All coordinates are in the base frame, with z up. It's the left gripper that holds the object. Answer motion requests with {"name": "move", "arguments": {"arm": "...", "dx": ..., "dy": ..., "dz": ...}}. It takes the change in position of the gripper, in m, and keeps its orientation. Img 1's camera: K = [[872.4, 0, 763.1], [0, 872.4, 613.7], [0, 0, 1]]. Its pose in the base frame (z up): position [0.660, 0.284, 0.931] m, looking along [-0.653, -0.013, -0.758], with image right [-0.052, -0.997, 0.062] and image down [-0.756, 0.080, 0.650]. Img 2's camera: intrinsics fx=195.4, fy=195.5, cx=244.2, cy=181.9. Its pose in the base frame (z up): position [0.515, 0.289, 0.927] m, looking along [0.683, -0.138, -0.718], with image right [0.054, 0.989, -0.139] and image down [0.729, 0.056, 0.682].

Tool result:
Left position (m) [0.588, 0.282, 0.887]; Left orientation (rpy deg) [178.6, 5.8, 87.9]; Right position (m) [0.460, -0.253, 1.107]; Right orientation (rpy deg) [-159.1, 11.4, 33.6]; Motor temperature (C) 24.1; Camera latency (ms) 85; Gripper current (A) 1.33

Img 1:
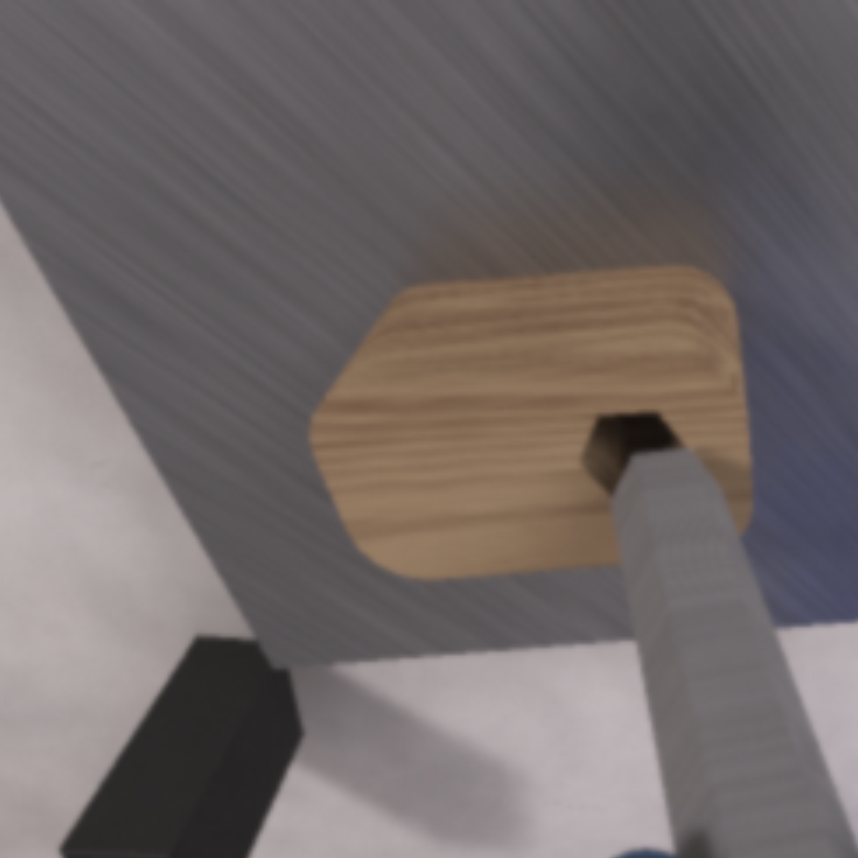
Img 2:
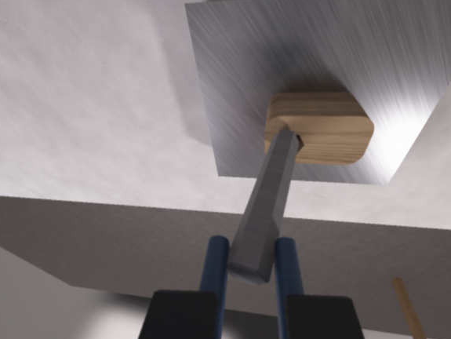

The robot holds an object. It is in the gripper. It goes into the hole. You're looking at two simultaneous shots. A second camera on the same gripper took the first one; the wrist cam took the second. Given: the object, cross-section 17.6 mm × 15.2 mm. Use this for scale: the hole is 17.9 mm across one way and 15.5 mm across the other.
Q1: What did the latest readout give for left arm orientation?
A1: [178.6, 5.8, 87.9]
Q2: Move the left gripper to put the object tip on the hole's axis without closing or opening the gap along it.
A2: {"name": "move", "arguments": {"arm": "left", "dx": 0.005, "dy": 0.004, "dz": 0.000}}
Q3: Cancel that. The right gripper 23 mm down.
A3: {"name": "move", "arguments": {"arm": "right", "dx": 0.000, "dy": 0.000, "dz": -0.023}}
